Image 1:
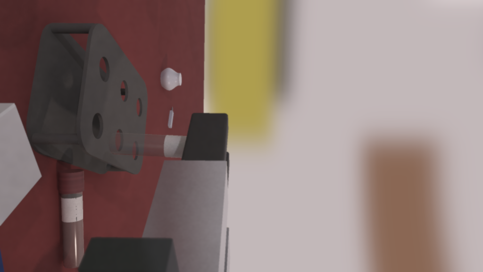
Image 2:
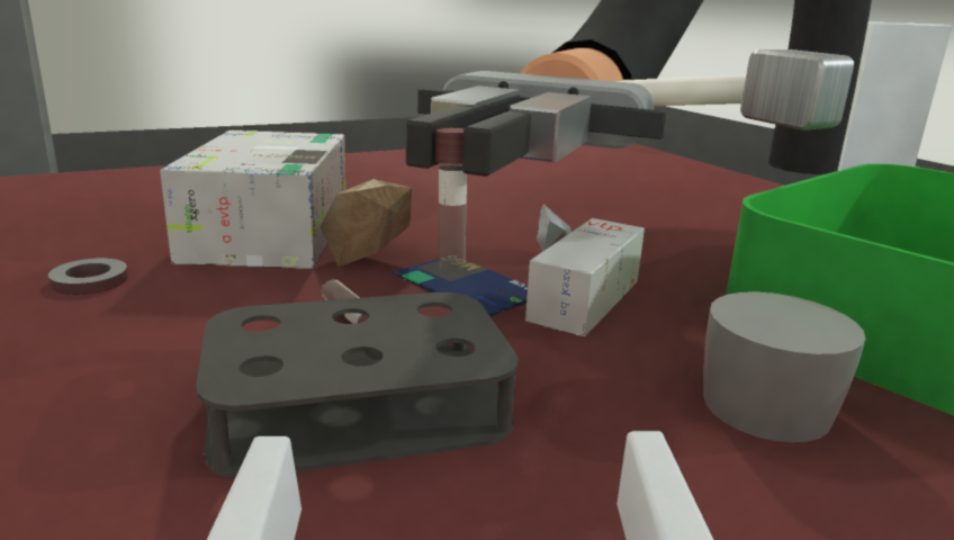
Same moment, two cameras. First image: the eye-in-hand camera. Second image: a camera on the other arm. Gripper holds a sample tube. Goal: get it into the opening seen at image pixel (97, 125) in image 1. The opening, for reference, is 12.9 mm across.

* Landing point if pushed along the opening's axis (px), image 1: (87, 143)
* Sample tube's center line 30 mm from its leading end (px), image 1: (177, 146)
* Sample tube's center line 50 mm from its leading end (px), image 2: (453, 131)
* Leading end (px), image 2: (452, 266)
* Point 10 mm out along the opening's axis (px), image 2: (435, 283)
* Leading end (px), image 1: (112, 143)
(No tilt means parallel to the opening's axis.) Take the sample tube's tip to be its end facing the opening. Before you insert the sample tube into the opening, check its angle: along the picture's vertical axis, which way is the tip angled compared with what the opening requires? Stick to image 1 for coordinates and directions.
Up
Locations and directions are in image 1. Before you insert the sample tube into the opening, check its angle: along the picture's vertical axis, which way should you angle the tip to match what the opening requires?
Down
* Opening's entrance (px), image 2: (434, 309)
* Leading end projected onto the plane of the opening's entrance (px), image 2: (451, 296)
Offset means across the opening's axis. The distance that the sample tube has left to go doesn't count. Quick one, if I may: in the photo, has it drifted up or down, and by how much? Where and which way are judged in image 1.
Down, 8 mm
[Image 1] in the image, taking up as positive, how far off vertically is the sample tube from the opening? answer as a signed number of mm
-8 mm
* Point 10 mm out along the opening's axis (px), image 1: (118, 126)
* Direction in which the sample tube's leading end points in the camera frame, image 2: [-0.02, 0.94, 0.33]
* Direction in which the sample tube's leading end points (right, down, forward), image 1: [-1.00, -0.05, 0.01]
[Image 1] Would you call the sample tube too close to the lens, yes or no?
Yes
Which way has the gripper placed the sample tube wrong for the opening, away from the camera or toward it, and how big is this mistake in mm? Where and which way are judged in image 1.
Toward the camera, 11 mm.
